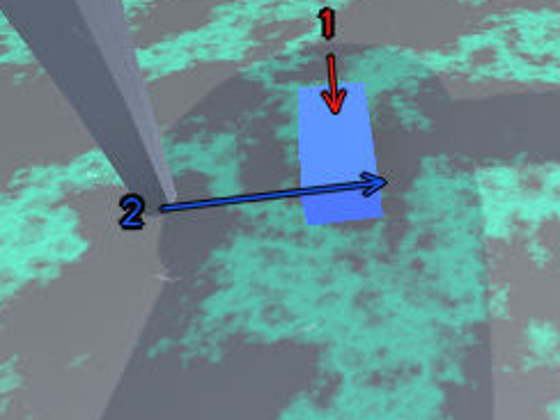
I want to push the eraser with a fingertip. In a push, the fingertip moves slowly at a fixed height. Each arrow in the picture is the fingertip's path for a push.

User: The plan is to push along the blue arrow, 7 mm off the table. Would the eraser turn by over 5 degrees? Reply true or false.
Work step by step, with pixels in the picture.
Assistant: The push goes from [162, 208] to [383, 182].
In the picture, it goes mostly right.
The center of mass is at [337, 147].
The push's line passes below the center of mass.
Pushing right, below the center of mass, turns it counterclockwise.
Answer: true
